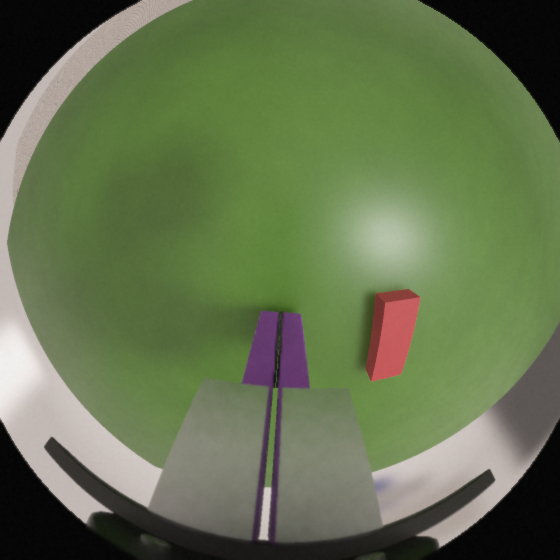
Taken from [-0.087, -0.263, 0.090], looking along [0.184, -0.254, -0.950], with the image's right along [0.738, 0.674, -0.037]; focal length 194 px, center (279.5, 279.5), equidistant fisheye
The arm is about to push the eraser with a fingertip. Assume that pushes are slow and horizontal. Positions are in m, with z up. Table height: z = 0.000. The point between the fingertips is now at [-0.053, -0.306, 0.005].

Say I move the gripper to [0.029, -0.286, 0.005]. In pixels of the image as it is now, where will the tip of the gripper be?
[386, 374]

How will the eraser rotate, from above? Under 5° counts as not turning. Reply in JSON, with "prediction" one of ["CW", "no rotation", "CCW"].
{"prediction": "CCW"}

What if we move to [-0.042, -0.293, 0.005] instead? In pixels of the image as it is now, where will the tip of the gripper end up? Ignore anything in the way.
[311, 327]
